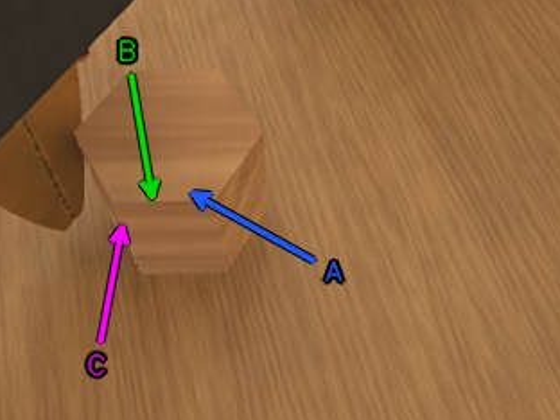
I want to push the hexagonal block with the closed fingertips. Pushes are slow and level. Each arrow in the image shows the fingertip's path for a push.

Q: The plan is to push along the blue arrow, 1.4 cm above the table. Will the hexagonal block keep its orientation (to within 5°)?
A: Yes.
